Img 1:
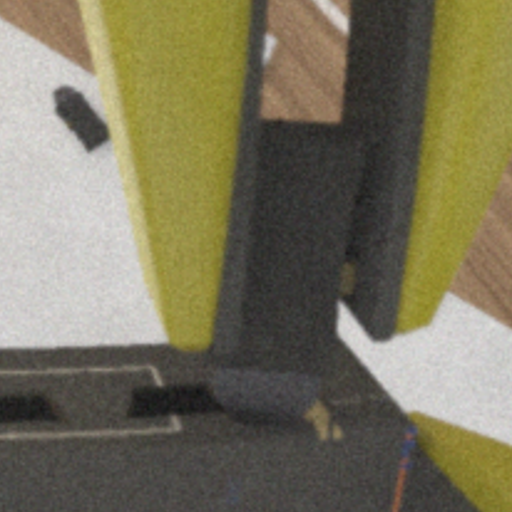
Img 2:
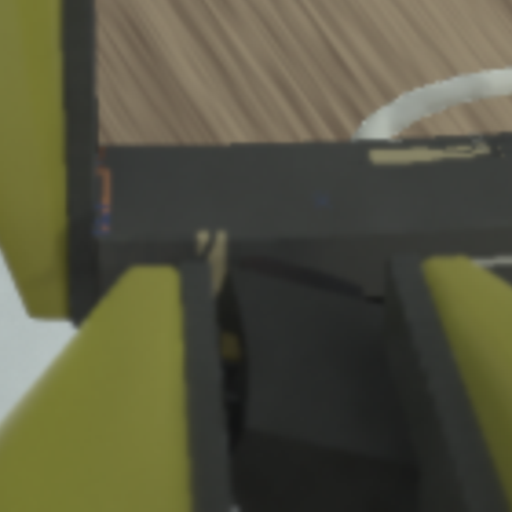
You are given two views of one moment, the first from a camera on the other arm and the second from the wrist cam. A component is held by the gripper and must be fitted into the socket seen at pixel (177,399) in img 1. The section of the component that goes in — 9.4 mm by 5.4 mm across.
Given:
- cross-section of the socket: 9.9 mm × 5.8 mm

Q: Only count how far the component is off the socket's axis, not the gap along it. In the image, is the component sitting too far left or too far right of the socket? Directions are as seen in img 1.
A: Right
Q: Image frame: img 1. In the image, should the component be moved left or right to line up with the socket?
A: Left
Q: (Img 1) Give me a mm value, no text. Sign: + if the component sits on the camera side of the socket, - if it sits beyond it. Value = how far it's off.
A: 3
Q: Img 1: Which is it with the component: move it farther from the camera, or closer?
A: Move it farther from the camera, 3 mm.
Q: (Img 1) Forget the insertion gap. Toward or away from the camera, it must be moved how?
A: Away from the camera
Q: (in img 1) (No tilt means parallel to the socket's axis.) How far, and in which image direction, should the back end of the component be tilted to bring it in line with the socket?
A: 2° to the left
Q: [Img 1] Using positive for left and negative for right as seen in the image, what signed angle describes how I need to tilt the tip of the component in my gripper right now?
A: -2°
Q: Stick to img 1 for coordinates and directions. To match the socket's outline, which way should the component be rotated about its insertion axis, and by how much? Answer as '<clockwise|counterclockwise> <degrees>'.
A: counterclockwise 19
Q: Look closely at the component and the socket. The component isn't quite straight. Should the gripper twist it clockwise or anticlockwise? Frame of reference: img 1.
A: anticlockwise
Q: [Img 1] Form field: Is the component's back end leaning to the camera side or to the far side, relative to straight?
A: The back end leans 4° to the camera side.
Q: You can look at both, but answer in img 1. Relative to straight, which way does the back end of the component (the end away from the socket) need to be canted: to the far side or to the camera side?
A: Far side
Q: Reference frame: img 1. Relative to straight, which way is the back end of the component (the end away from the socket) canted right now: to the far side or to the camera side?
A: Camera side
